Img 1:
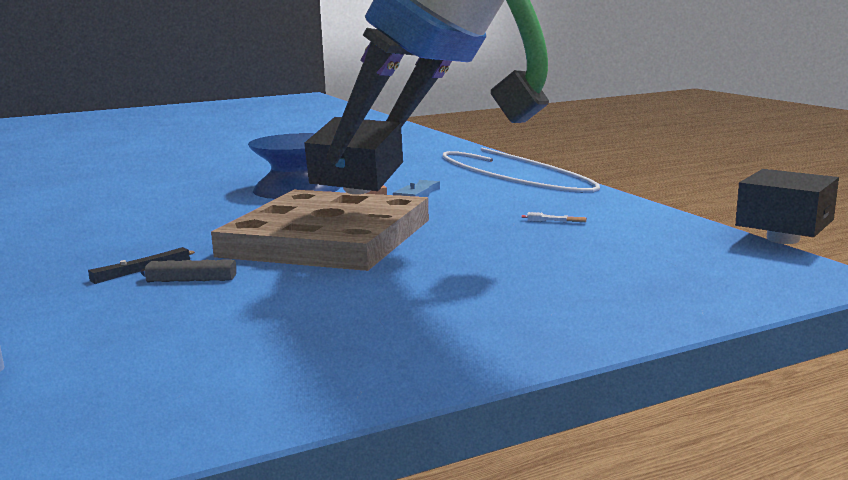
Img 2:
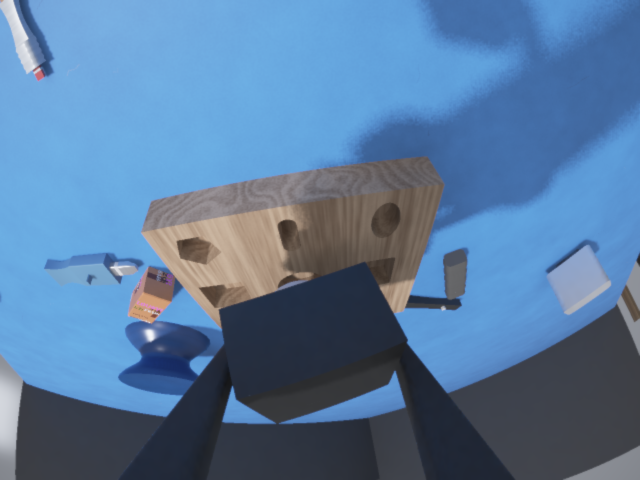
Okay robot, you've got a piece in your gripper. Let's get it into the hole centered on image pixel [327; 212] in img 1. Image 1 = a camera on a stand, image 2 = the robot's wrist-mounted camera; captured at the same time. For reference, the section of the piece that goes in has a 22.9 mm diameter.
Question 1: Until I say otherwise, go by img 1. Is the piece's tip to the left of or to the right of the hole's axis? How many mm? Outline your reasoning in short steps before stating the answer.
Leading end at (358, 188), hole at (327, 212)
Gap along the axis ≈ 20.0 mm
Pushed straight in, it lands at (359, 214)
Its miss has a component of 32.2 px right
Scale that way ≈ 1.33 px/mm
Offset = 32.2 / 1.33 = 24.2 mm
Answer: 24.2 mm right
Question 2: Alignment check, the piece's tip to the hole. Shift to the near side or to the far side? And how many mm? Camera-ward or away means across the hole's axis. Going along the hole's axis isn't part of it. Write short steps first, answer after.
Img 1: leading end at (358, 188), hole at (327, 212)
Img 2: leading end at (294, 296), hole at (302, 285)
Let g be the gap along the axis, d the offset away from img 1's camera, and s the offset to the right in img 1
s ≈ 24.3 mm
In img 1 it looks 16.8 mm out along the axis: 0.97 g + 0.26 d - 0.01 s = 16.8
In img 2 it looks -3.7 mm across the axis (right is positive): -0.87 d - 0.49 s = -3.7
Solving: g = 20.1 mm, d = -9.4 mm
Answer: 9.4 mm to the far side
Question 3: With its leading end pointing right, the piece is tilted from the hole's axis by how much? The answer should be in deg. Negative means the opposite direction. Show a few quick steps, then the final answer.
Leading end at (358, 188)
30 mm back along its center line: (355, 151)
If it were straight, that would be at (356, 148)
The difference has a component of 1.3 px left
At about 1.37 px/mm, that's 1.3 / 1.37 = 0.9 mm
Its rear end leans asin(0.9 / 30) = 2° that way, so its leading end points right
Answer: 2
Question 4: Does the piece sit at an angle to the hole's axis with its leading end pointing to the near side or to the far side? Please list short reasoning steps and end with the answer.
If it were straight, the piece would be seen about 77° from end-on
It's seen about 65° from end-on
Its rear end leans 77 - 65 = 12° to the near side, so its leading end points to the far side
Answer: Far side
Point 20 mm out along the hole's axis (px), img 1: (325, 187)
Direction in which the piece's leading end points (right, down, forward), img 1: [0.03, 0.87, 0.49]
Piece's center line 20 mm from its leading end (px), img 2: (308, 336)
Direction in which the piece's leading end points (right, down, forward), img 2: [-0.32, -0.69, 0.65]
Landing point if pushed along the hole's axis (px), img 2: (290, 258)
